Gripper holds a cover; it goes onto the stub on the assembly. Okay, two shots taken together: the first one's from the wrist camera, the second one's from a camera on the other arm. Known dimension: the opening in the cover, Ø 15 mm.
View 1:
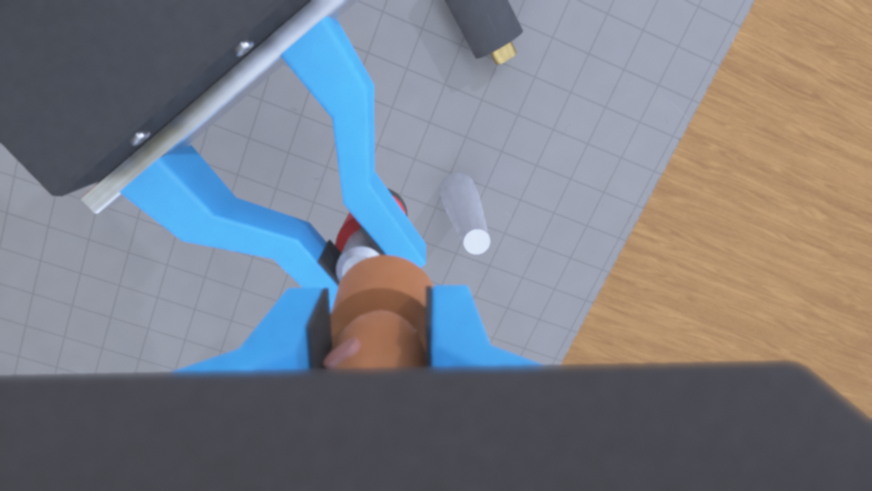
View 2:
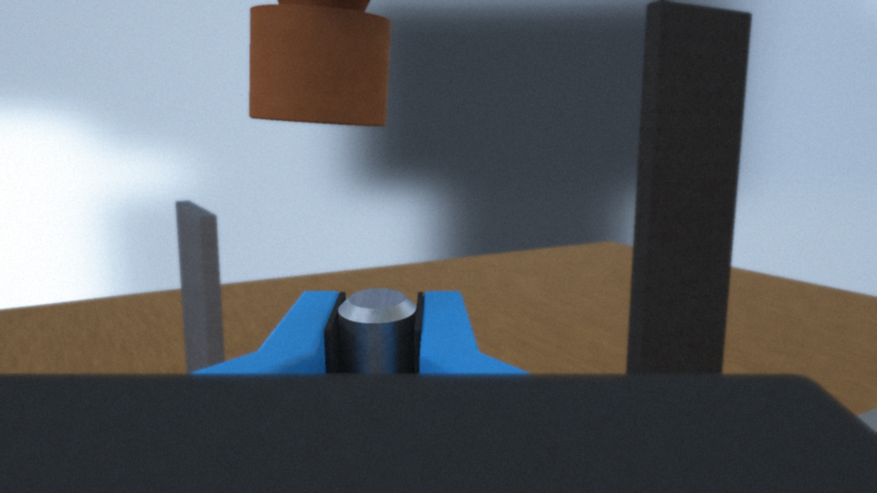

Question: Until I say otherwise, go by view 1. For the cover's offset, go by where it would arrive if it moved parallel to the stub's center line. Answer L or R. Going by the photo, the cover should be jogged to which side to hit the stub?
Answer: L
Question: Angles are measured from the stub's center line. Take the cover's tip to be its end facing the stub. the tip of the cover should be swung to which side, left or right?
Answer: right
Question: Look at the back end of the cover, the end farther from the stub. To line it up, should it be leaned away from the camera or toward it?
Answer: Toward it
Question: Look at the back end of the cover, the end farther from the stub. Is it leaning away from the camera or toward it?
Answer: Away
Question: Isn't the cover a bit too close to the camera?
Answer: Yes
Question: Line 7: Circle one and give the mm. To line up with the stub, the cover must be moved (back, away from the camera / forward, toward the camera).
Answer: Back, away from the camera, 5.7 mm
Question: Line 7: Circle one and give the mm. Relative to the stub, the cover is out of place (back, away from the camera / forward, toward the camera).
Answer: Forward, toward the camera, 5.7 mm
